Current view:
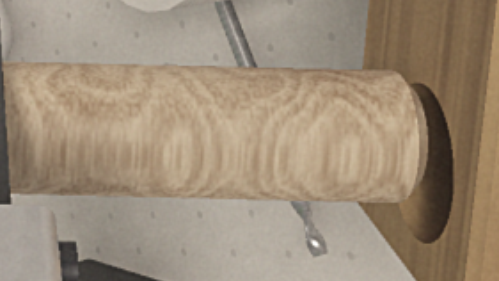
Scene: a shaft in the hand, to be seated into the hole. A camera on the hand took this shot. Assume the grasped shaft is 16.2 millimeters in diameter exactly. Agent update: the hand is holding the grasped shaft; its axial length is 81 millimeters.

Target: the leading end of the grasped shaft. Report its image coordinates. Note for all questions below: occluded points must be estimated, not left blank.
[407, 136]
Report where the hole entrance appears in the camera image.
[420, 162]
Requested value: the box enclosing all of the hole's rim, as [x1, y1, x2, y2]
[391, 82, 453, 243]
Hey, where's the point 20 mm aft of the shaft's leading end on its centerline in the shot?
[246, 132]
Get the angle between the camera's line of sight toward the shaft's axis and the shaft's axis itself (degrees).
69
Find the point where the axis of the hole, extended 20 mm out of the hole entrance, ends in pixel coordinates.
[255, 158]
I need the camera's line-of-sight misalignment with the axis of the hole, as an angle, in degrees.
68
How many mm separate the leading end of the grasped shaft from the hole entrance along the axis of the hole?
0.1 mm
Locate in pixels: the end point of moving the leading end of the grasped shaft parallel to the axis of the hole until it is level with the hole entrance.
[408, 136]
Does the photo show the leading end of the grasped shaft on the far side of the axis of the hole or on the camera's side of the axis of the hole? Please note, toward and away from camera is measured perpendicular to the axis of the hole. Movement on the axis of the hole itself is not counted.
Far side
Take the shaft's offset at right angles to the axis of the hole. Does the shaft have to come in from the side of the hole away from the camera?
Yes
